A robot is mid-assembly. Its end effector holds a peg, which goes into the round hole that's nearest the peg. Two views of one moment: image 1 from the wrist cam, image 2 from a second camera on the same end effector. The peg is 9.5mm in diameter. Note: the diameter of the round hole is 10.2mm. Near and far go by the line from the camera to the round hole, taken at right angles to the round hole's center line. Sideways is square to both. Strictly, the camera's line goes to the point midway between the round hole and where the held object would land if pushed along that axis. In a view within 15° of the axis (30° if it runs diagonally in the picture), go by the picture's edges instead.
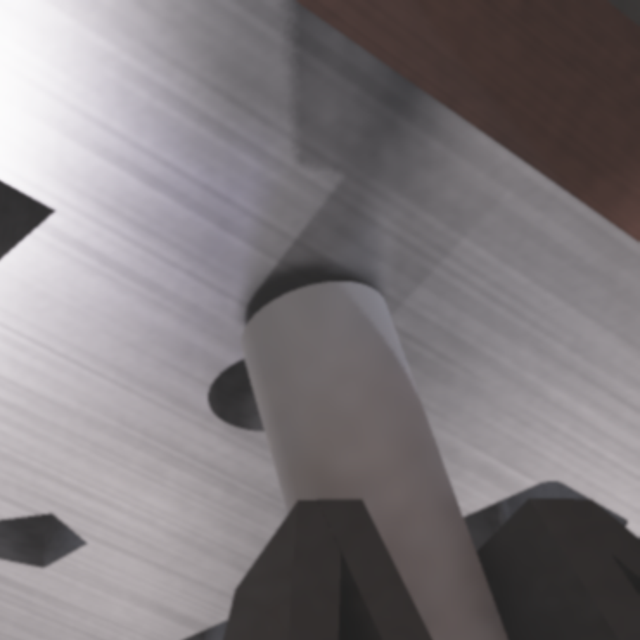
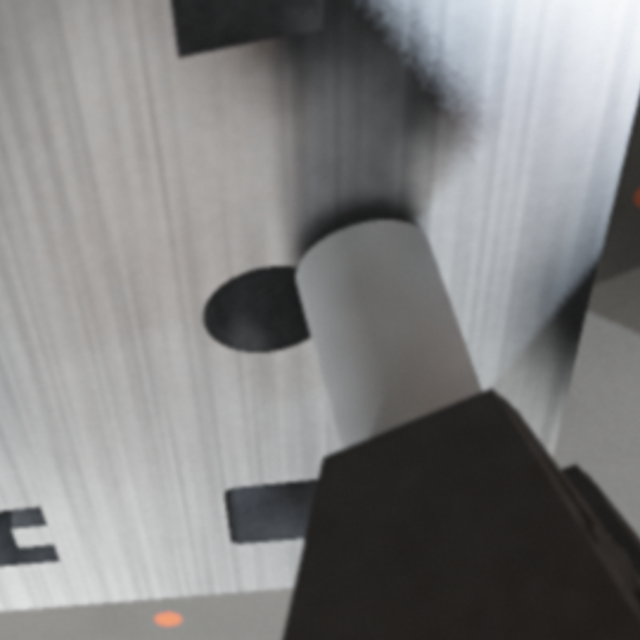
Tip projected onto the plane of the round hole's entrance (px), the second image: x=360, y=256
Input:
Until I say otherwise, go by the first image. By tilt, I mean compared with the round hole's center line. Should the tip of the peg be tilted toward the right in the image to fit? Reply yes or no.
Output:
yes
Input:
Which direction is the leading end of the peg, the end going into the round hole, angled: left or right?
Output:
left
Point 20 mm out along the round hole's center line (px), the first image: x=309, y=630
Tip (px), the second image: x=362, y=263
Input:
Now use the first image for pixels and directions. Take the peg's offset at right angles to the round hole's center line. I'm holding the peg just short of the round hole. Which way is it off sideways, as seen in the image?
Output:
Right.
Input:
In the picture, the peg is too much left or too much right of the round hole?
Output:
Too much right
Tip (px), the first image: x=312, y=328
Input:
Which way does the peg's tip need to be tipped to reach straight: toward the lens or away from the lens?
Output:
Away from the lens, by 3°.
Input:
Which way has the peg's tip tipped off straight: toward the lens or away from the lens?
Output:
Toward the lens, by 3°.
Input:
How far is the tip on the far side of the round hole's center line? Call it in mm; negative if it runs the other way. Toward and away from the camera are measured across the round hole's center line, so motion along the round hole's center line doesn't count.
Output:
-8
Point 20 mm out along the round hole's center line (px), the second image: x=304, y=522
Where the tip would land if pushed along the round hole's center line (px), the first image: x=311, y=319
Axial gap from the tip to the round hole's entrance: 1 mm
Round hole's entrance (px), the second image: x=268, y=311
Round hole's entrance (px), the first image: x=279, y=392
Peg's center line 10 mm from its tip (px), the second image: x=396, y=374
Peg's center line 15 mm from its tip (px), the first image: x=371, y=513
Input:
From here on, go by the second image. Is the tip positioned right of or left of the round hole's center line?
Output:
Right
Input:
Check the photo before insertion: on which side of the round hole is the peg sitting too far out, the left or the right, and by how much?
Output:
The right, 7 mm
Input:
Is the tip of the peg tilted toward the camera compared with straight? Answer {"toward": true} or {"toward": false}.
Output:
{"toward": true}
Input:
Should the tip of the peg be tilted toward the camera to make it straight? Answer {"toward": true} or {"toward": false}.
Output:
{"toward": false}
